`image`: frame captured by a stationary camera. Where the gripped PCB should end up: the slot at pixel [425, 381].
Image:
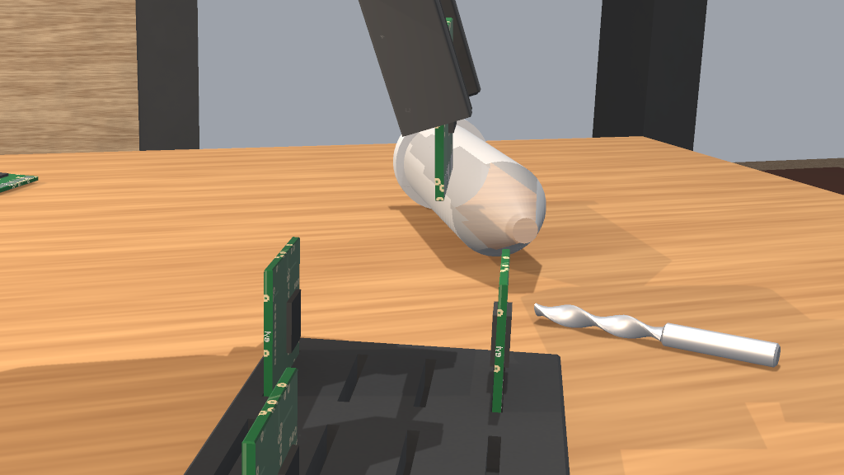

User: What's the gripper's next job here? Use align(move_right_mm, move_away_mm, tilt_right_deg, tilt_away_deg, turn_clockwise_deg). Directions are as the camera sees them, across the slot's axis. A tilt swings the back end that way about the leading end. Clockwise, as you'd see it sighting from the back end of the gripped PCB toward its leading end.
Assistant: align(-2.1, -8.7, 2, 4, 0)
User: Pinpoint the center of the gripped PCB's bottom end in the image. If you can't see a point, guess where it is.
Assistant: x=444, y=184
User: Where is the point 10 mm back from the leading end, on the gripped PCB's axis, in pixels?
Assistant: x=444, y=132
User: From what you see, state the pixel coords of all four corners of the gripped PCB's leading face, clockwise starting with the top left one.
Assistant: x=445, y=168, x=452, y=168, x=443, y=201, x=435, y=201
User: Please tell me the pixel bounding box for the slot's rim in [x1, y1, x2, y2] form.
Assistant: [413, 358, 436, 407]
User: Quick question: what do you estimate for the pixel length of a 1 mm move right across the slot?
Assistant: 5.2
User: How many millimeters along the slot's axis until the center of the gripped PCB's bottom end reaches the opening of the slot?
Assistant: 37.0 mm
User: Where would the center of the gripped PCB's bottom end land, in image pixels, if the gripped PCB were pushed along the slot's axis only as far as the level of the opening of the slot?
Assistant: x=437, y=365
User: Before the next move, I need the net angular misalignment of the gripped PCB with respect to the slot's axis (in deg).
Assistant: 4
